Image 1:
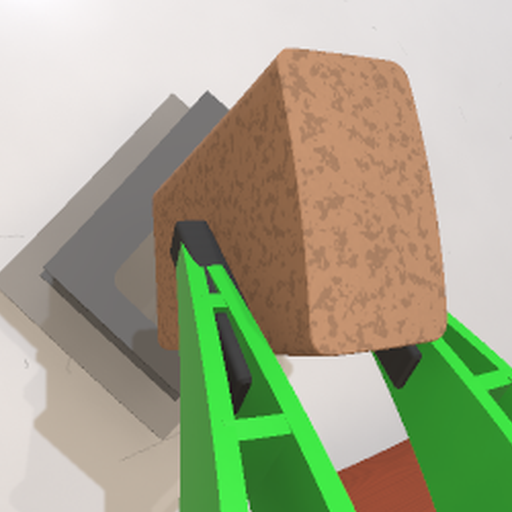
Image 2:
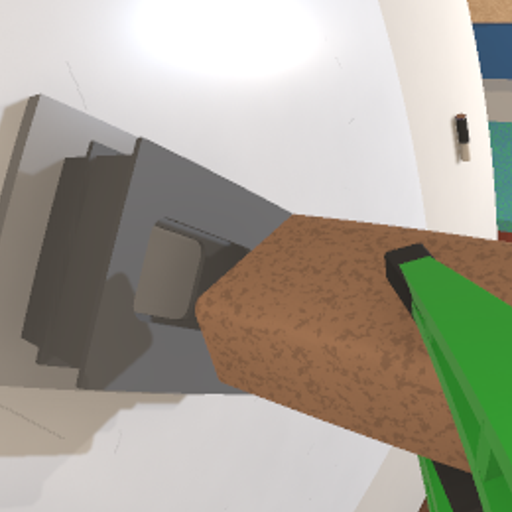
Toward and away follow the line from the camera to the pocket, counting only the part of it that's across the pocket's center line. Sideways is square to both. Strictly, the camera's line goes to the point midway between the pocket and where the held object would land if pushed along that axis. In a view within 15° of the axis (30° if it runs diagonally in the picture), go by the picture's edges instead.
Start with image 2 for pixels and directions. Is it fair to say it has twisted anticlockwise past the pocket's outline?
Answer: Yes
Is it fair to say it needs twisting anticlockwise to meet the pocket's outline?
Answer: No
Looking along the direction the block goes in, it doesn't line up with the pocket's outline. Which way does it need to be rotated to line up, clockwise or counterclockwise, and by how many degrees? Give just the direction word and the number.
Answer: clockwise 44
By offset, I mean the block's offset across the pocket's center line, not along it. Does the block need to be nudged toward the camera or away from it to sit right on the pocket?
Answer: Away from it
